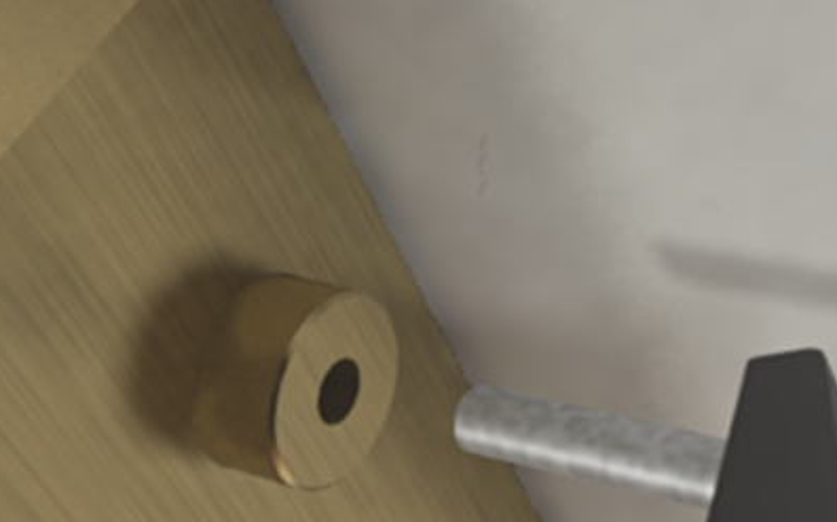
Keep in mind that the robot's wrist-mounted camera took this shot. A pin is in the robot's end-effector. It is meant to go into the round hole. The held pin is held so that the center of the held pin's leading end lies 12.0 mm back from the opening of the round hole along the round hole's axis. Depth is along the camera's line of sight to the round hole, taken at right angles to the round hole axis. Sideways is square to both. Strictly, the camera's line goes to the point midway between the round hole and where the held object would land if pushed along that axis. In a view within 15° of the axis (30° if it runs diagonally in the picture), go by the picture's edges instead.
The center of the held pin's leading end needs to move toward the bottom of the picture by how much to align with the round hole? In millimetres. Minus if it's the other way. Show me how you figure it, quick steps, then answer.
Tip at (467, 416), round hole at (339, 391)
Gap along the axis ≈ 12.0 mm
Pushed straight in, it lands at (342, 382)
Its miss has a component of 9.9 px toward the top of the picture
Scale that way ≈ 13.07 px/mm
Offset = 9.9 / 13.07 = 0.8 mm
So: 0.8
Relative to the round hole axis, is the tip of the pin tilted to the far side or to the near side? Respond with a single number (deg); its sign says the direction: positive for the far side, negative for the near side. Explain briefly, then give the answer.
Tip at (467, 416)
20 mm back along its center line: (693, 468)
If it were straight, that would be at (696, 478)
The difference has a component of 5.2 px to the near side
At about 5.73 px/mm, that's 5.2 / 5.73 = 0.9 mm
Its back end leans asin(0.9 / 20) = 3° that way, so its tip points to the far side
So: 3
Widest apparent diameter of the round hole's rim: 71 px
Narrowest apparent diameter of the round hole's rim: 39 px
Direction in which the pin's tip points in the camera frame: [-0.88, -0.08, 0.46]
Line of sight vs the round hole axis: 55°
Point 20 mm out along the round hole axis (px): (553, 450)
